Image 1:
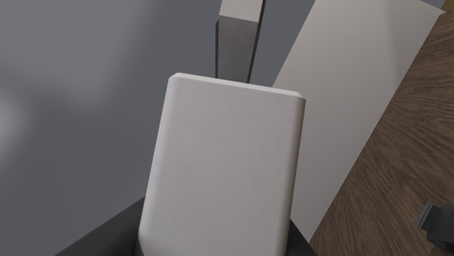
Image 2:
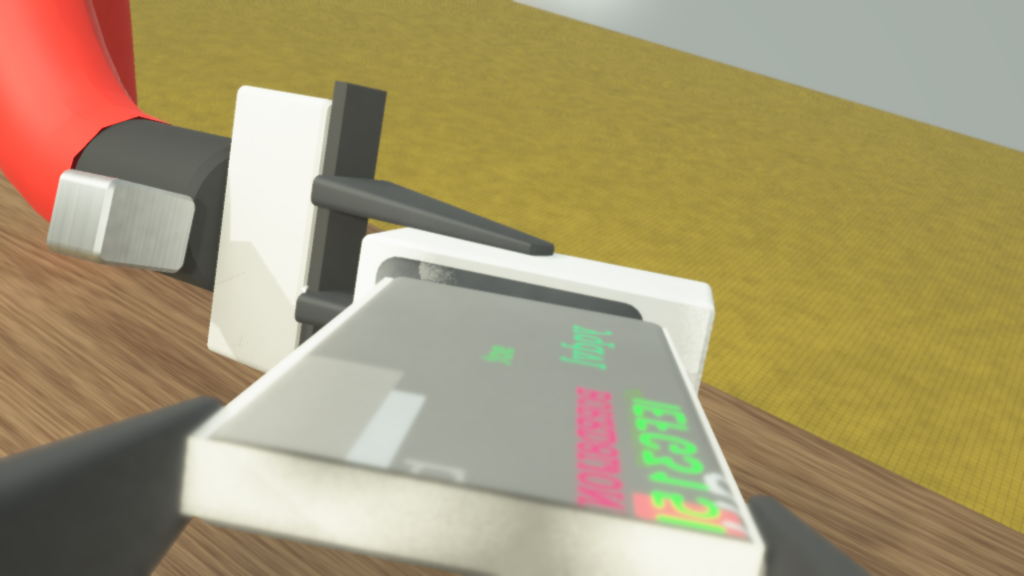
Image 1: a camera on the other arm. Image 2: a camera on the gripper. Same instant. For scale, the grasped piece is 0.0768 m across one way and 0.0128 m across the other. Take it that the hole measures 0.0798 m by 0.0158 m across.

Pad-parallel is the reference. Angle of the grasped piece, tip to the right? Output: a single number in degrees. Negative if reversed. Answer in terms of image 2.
+2

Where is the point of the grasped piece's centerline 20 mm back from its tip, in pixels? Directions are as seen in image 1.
(242, 31)

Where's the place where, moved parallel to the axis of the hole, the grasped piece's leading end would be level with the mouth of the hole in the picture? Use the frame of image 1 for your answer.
(224, 122)

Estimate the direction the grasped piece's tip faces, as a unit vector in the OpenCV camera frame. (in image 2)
[0.07, -0.18, 0.98]

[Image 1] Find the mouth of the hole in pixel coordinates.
(223, 117)

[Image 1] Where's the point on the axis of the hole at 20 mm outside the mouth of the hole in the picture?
(233, 61)

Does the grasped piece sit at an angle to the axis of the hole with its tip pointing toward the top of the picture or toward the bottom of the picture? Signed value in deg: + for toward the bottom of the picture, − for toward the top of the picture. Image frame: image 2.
-3

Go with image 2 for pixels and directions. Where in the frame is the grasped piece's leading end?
(523, 322)

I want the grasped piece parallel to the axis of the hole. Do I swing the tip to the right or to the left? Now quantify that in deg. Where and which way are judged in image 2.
8° right

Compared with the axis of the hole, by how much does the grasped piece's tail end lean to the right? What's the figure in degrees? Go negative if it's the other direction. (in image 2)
+8

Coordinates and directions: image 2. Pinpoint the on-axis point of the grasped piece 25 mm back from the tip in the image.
(517, 345)

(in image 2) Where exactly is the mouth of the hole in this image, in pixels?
(505, 305)

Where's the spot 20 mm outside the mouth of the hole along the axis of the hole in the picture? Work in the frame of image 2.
(489, 316)

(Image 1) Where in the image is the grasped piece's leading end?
(232, 78)

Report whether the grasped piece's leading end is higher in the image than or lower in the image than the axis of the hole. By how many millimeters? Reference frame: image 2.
1.8 mm lower

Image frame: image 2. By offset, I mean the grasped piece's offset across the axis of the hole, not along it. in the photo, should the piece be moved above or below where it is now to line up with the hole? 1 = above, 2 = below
1

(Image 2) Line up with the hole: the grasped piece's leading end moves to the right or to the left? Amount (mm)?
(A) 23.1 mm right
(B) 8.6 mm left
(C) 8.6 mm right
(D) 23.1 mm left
B

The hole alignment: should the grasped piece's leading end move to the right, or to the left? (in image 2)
left

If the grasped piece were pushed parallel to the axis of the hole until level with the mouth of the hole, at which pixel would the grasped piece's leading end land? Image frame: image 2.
(534, 313)
